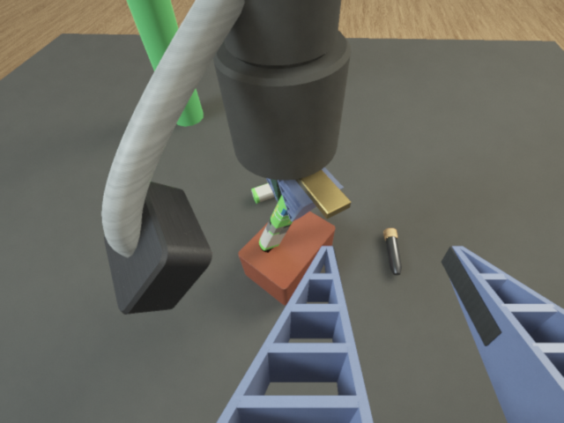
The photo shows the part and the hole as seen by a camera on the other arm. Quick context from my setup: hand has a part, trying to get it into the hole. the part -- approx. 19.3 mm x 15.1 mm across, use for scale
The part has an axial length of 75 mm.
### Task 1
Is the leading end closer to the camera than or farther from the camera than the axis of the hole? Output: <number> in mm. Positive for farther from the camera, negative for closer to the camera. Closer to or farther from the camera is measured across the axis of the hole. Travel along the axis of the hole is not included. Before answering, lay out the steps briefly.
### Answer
Leading end at [268, 243], hole at [269, 243]
Gap along the axis ≈ 4.9 mm
Pushed straight in, it lands at [269, 245]
Its miss has a component of 2.0 px closer to the camera
Scale that way ≈ 0.89 px/mm
Offset = 2.0 / 0.89 = 2.2 mm
=> -2.2
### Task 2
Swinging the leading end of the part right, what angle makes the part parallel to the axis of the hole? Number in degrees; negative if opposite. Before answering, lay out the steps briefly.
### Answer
Leading end at [268, 243]
50 mm back along its center line: [286, 212]
If it were straight, that would be at [264, 212]
The difference has a component of 21.9 px right
At about 1.21 px/mm, that's 21.9 / 1.21 = 18.1 mm
Its back end leans asin(18.1 / 50) = 21° that way, so its leading end points left
=> 21
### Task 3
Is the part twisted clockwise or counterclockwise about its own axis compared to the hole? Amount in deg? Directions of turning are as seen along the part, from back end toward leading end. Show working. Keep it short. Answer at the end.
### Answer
Across its leading end, its midline runs from [265, 237] to [272, 249]
Matched to the hole, that would run from [263, 238] to [274, 248]
So it's rolled about 22° clockwise
=> Clockwise, 22°
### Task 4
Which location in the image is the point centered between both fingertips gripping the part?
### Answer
[288, 208]
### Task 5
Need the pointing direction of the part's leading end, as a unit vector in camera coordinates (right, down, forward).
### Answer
[-0.32, 0.60, 0.73]
